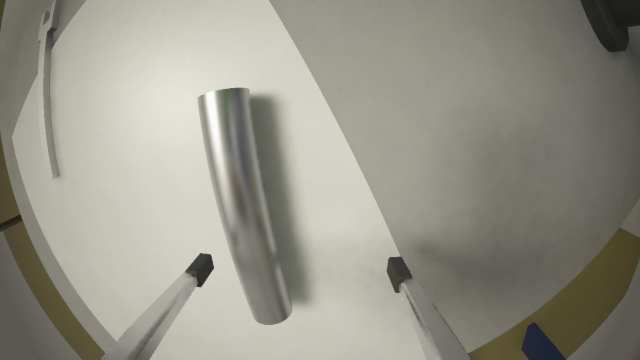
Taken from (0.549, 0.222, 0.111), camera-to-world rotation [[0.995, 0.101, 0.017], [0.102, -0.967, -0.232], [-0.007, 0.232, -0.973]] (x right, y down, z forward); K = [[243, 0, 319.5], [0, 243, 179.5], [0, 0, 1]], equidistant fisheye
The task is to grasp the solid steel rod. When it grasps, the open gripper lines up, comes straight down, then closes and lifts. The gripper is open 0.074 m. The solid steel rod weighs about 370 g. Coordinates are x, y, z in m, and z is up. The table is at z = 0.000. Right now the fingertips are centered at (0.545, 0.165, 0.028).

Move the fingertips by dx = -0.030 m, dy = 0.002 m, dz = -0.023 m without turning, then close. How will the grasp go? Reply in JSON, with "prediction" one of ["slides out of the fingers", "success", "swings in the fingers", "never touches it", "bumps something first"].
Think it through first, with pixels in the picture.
Open fingertips: (179, 225) and (315, 231)
Their height above the table: 0.005 m
Way in: clear.
The fingers overlap it by 0.018 m from their tips.
Width at the pads: 0.023 m
Once gripped, the pads press on it head-on.
Weight: about 370 g
Center of mass: (246, 219), 0.009 m horizontally from the middle of where it's gripped
The pads can hold that.
Answer: {"prediction": "success"}
